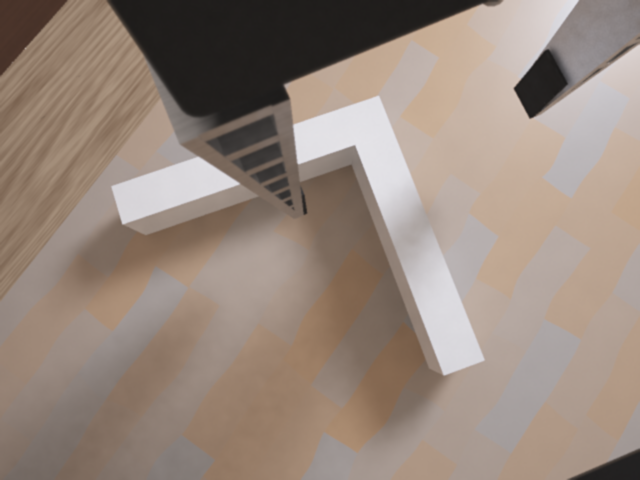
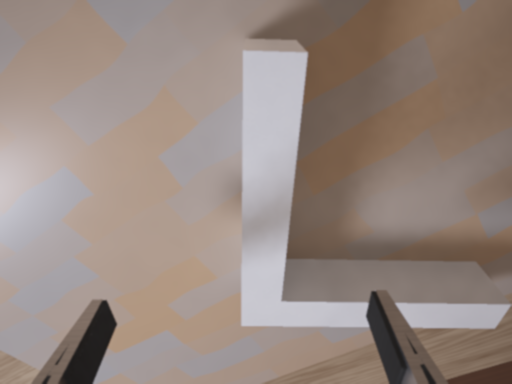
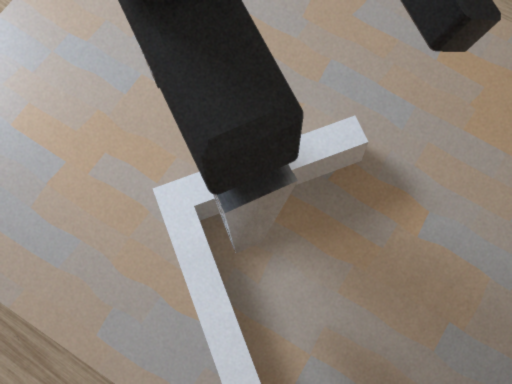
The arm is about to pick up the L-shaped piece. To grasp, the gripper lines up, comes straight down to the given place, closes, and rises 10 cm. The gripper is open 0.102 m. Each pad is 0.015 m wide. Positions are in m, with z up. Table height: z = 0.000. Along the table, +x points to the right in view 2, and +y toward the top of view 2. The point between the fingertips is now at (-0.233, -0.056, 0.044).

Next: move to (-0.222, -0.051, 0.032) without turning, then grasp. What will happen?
The fingers miss it, and close on air.

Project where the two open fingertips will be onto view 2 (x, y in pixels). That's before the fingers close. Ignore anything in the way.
(147, 280) and (388, 271)

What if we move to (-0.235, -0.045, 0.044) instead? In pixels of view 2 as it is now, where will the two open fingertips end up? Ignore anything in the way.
(101, 293) and (368, 284)

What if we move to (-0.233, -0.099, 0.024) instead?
(146, 332) and (340, 326)

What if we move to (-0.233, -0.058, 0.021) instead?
(131, 273) and (352, 266)

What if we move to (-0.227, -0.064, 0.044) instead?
(131, 324) and (377, 316)
